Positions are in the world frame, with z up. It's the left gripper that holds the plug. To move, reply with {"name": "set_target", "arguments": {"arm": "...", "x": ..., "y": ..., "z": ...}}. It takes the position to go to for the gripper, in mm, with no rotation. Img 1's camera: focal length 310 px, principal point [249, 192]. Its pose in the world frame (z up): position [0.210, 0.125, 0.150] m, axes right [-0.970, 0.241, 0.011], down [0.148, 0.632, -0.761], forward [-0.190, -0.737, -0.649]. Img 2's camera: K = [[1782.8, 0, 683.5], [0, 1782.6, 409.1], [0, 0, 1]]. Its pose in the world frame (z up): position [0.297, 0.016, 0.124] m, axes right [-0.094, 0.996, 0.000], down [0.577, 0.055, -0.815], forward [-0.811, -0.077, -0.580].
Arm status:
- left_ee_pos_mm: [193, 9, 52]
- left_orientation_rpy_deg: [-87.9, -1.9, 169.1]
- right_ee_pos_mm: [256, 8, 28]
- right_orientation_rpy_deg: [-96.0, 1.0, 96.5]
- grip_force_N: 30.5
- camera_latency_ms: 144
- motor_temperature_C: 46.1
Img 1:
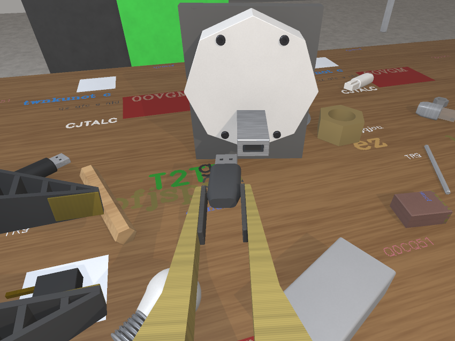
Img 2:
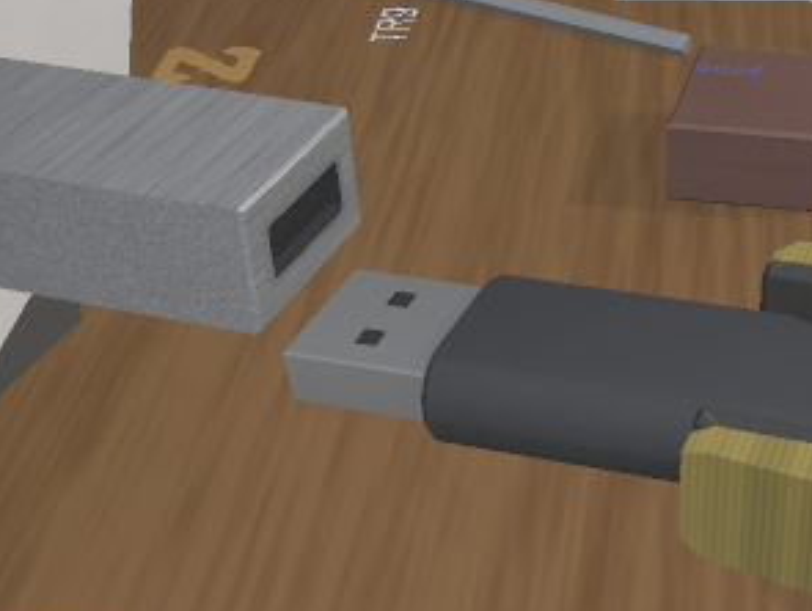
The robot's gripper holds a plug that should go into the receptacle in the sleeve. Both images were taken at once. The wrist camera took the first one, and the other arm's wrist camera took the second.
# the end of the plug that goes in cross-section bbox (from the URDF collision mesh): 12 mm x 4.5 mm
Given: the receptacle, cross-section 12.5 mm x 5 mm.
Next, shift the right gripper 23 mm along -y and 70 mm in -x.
{"name": "set_target", "arguments": {"arm": "right", "x": 186, "y": -15, "z": 28}}
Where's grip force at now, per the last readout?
30.5 N
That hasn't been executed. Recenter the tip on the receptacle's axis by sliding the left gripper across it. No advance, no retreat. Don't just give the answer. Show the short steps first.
Now at [193, 9, 52]
Move by [-15, 3, 0]
x: 193 - 15 = 178
y: 9 + 3 = 12
z: 52 + 0 = 52
Answer: {"name": "set_target", "arguments": {"arm": "left", "x": 178, "y": 12, "z": 52}}
